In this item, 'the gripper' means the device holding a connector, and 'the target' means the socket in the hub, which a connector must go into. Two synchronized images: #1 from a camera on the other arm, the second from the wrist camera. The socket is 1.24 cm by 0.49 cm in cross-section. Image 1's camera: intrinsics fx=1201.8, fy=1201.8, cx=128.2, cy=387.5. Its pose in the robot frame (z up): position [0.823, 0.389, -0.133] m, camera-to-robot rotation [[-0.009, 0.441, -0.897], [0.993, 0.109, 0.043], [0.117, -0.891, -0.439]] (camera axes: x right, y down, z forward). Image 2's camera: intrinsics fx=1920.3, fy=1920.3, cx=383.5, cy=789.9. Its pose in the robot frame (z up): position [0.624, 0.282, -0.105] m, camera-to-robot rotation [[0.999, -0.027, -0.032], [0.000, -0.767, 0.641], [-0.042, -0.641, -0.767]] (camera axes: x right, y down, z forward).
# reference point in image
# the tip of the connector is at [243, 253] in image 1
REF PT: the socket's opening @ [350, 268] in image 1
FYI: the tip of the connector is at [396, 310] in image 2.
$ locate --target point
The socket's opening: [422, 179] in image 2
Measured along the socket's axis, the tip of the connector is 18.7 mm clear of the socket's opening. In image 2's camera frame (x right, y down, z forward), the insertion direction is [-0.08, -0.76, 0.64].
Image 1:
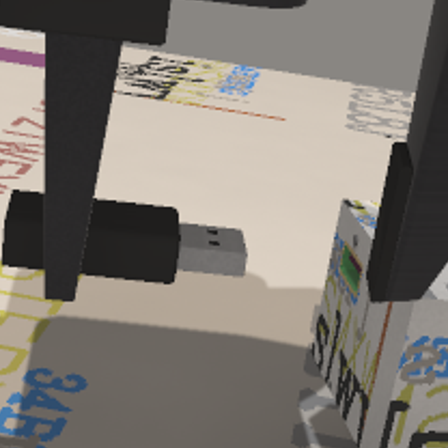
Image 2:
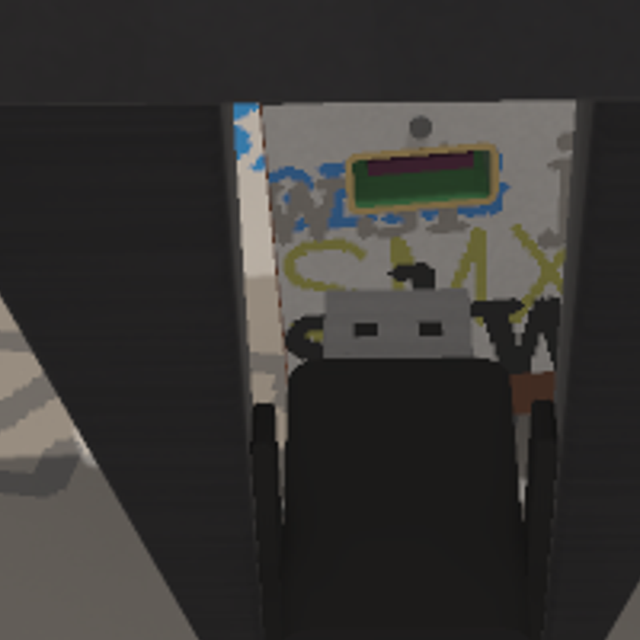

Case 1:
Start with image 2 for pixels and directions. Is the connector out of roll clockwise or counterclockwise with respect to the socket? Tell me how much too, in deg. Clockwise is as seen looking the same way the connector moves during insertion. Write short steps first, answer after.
Across its tip, its midline runs from [325, 310] to [468, 309]
Matched to the socket, that would run from [325, 313] to [468, 307]
So it's rolled about 2° clockwise
Final answer: clockwise, 2 degrees

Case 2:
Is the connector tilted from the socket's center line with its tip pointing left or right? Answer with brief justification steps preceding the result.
Tip at [396, 310]
30 mm back along its center line: [402, 556]
If it were straight, that would be at [431, 555]
The difference has a component of 28.6 px left
At about 13.58 px/mm, that's 28.6 / 13.58 = 2.1 mm
Its back end leans asin(2.1 / 30) = 4° that way, so its tip points right
Final answer: right
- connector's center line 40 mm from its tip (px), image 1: [17, 227]
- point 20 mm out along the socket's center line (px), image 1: [239, 259]
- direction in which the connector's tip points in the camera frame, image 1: [0.99, 0.10, 0.05]
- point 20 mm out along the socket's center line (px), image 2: [444, 313]
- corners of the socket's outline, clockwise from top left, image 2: [351, 160], [490, 148], [490, 197], [354, 208]
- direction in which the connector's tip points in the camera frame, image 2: [-0.01, -0.77, 0.64]
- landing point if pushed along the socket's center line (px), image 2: [378, 184]
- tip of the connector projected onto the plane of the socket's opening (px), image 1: [345, 262]
